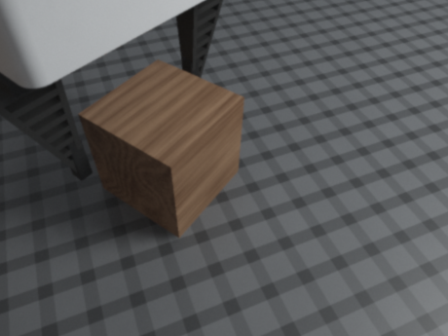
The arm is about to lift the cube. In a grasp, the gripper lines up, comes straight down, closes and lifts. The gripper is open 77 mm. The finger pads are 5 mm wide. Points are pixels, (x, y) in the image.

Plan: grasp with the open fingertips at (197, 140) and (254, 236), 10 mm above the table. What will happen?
A finger hits the cube on the way in.
